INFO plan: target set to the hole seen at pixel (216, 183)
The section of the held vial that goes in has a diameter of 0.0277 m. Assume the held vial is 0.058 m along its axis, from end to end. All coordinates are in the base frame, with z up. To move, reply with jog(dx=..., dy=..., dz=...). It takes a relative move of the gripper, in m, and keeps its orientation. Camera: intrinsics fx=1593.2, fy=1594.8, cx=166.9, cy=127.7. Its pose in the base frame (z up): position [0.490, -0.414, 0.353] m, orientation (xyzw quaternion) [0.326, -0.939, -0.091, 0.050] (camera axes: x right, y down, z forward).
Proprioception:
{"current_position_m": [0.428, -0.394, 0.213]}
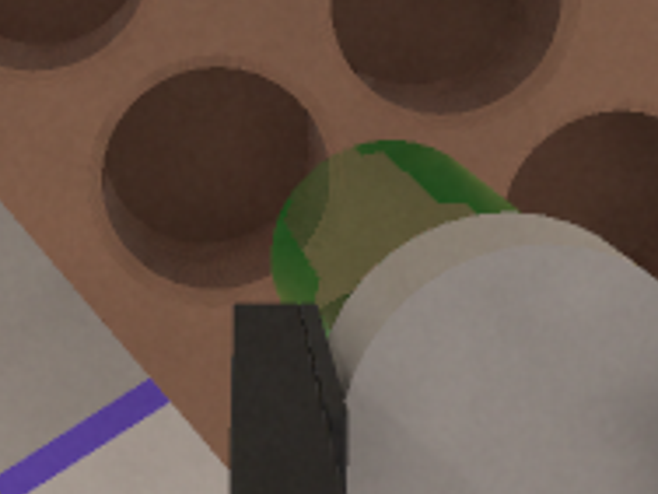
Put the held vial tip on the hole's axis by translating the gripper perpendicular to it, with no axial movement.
jog(dx=0.015, dy=0.010, dz=0.000)
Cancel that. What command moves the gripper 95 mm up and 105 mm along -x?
jog(dx=-0.105, dy=0.000, dz=0.095)
